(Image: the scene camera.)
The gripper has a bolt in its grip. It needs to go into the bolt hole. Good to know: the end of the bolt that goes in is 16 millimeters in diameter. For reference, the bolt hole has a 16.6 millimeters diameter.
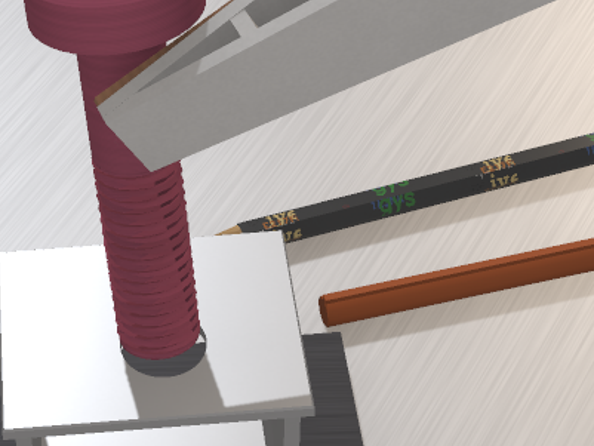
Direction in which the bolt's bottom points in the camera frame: [0.14, 0.82, 0.55]
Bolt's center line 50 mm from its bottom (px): (129, 112)
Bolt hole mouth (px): (163, 343)

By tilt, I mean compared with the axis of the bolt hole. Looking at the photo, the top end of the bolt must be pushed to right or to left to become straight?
right

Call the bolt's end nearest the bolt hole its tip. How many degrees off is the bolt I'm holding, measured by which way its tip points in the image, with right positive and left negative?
4°
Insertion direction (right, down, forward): [0.07, 0.71, 0.70]
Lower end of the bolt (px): (159, 335)
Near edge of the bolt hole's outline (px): (164, 377)

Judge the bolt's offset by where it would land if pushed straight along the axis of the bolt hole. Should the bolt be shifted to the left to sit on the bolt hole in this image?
No

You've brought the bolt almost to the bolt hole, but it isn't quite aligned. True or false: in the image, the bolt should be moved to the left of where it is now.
False

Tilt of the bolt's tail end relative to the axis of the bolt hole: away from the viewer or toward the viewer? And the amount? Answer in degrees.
Away, 11°

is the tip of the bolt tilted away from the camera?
no

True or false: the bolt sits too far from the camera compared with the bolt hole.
False
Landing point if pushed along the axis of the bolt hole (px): (160, 346)
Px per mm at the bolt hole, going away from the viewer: 4.0
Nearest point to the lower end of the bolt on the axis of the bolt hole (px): (162, 332)
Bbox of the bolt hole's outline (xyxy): [120, 310, 206, 377]
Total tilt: 12°
